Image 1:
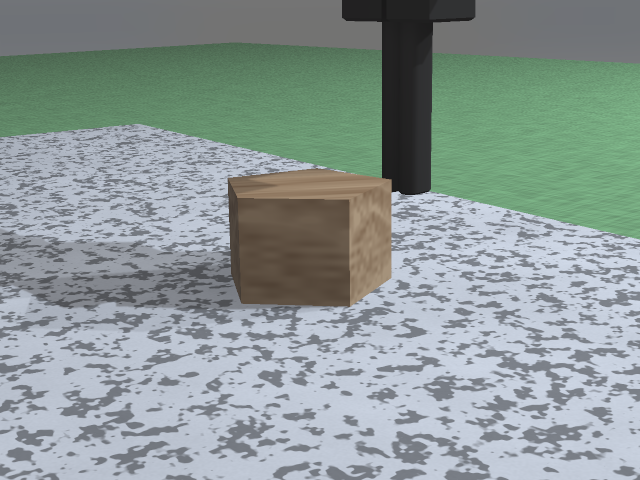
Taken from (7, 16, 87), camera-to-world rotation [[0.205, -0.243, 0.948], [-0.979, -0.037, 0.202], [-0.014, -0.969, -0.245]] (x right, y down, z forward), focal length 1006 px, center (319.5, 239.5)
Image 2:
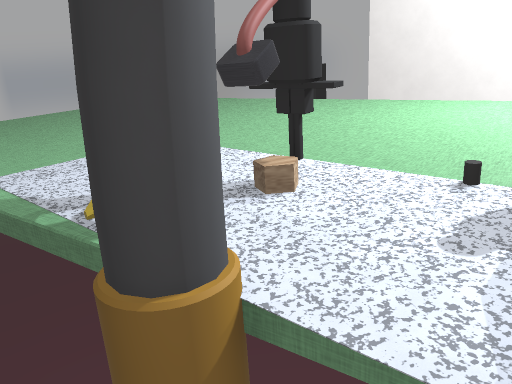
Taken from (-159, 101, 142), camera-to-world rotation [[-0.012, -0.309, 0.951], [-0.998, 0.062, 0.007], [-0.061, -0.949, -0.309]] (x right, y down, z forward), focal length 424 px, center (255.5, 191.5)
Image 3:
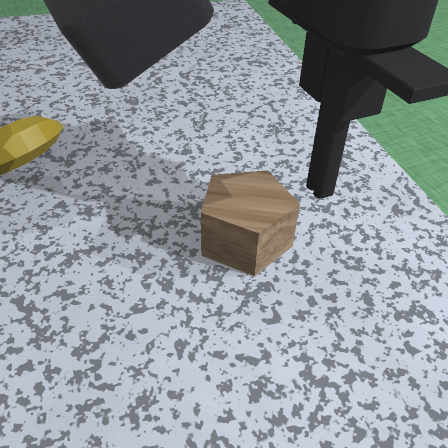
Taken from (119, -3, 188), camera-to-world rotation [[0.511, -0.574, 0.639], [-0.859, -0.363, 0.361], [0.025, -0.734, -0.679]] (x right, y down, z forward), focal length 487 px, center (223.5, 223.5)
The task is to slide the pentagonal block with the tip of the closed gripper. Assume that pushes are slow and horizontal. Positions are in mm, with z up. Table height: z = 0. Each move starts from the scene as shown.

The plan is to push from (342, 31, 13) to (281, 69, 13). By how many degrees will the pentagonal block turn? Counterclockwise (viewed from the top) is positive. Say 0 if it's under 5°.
-35

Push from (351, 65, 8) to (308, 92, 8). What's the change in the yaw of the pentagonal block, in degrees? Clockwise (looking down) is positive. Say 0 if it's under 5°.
-23

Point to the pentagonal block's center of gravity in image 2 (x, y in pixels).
(276, 173)

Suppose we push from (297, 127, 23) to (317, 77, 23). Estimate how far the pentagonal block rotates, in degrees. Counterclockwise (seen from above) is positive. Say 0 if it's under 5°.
-15

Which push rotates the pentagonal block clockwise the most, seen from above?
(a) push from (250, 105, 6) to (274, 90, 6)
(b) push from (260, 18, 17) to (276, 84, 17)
(b)

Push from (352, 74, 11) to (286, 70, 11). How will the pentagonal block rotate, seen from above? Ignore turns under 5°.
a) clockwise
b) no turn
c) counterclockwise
a
